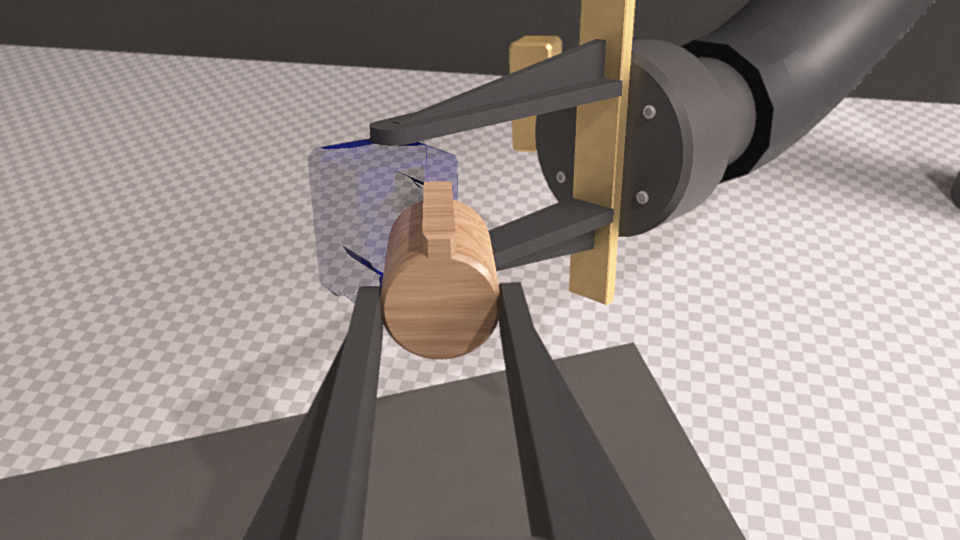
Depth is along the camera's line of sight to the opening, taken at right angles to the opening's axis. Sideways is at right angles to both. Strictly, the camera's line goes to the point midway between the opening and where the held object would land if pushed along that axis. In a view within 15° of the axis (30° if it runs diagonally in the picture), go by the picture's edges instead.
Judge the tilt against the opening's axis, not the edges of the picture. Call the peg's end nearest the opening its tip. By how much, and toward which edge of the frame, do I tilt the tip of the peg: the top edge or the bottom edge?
20° toward the bottom edge

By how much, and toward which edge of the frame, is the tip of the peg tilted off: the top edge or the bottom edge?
20° toward the top edge

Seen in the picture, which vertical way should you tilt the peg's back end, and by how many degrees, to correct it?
Up, 20°

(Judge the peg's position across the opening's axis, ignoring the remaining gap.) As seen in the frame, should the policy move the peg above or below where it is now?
Below

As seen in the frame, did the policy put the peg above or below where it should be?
Above

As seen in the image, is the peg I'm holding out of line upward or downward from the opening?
upward

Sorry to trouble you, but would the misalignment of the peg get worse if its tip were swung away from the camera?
Yes

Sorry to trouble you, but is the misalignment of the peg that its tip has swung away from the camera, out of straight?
Yes

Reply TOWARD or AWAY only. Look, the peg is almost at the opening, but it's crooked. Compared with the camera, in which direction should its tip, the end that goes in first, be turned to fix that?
TOWARD

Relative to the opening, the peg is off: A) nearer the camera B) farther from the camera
A

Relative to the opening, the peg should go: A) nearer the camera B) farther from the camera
B

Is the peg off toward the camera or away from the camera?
toward the camera
